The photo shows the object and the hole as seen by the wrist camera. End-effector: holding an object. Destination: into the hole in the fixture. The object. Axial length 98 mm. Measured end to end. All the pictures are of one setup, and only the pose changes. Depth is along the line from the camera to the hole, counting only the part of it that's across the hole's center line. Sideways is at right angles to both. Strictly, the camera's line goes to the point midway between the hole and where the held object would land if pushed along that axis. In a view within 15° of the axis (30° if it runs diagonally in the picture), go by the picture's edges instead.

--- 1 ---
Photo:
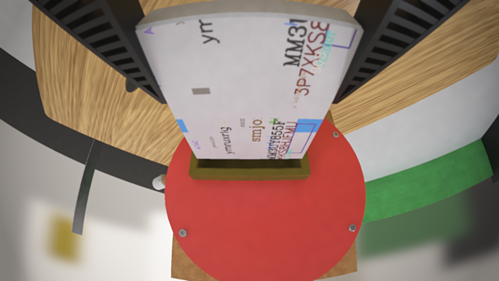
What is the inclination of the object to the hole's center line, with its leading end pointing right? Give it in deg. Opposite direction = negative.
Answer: 0

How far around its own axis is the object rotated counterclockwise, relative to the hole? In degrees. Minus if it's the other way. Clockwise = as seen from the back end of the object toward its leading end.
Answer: 0

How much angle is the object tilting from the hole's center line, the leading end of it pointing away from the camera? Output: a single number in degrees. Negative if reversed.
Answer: 0
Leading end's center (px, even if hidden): (249, 149)

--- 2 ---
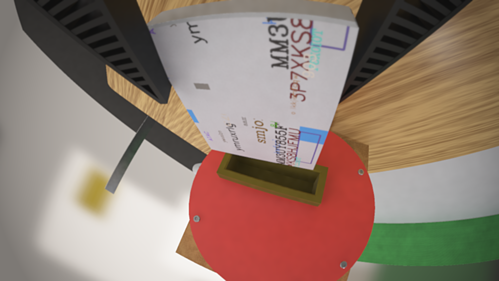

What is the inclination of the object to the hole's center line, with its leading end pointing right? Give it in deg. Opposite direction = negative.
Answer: 2

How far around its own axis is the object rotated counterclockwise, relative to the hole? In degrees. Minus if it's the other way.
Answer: 4

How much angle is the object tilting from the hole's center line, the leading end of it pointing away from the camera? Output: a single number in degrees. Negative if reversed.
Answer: 1
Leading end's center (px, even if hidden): (262, 150)

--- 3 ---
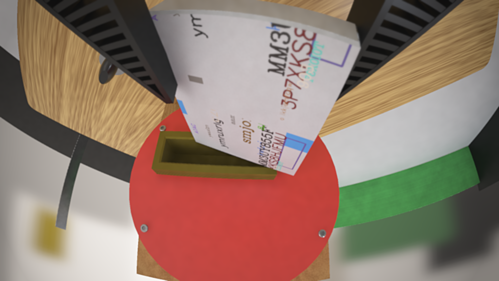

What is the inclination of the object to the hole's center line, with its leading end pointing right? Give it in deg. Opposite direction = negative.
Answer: 4

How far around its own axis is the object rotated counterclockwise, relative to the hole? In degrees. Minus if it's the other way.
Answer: -21

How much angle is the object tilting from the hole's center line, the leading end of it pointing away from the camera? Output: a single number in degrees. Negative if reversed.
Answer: 0
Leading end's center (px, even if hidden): (246, 149)

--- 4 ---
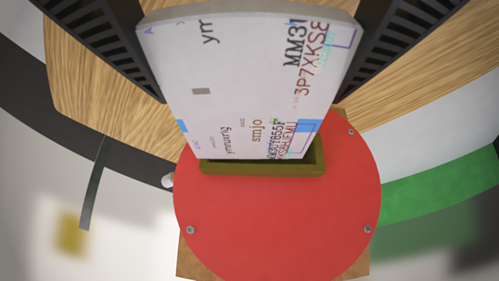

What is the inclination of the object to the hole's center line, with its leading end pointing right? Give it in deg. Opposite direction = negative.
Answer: -2

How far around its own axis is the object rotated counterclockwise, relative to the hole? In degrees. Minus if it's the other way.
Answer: 3

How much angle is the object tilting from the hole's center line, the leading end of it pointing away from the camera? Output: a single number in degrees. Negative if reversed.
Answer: 1
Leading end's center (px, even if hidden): (249, 149)

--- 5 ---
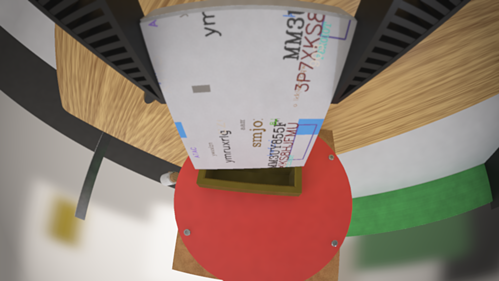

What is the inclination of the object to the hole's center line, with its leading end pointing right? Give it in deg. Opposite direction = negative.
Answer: 0

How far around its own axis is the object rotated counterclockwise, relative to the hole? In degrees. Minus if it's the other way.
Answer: 7

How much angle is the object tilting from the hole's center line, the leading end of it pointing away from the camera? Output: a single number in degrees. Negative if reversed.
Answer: -7
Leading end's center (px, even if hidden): (249, 159)

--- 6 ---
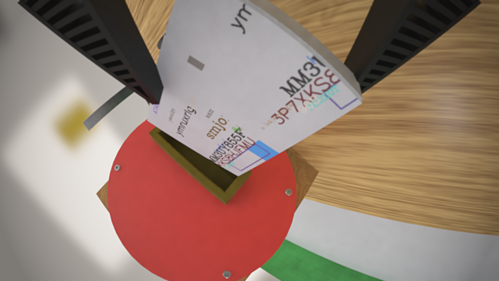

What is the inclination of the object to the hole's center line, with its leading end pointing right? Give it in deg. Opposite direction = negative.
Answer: -20

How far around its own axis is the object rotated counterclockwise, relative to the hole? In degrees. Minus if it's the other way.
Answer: 18

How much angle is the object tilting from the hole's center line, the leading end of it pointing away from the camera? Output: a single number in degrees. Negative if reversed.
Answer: 9
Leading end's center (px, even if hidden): (197, 141)

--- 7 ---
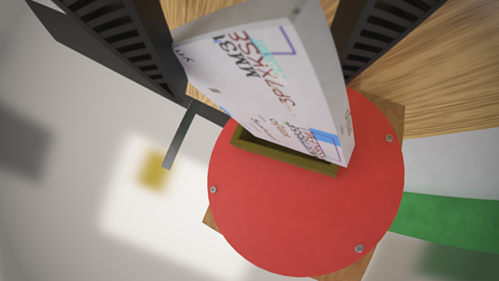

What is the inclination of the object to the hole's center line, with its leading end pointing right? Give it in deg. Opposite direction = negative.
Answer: 6

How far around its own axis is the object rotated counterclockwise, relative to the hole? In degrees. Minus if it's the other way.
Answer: -6

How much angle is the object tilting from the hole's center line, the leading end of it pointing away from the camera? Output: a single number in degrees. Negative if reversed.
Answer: -6
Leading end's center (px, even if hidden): (300, 140)

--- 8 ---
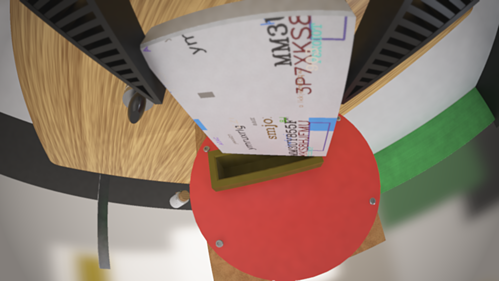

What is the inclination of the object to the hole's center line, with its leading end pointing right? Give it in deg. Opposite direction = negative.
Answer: 7

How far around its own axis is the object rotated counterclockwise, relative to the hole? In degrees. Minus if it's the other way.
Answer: -20

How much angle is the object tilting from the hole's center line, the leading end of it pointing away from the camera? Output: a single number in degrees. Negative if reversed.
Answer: 1
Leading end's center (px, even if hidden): (273, 145)
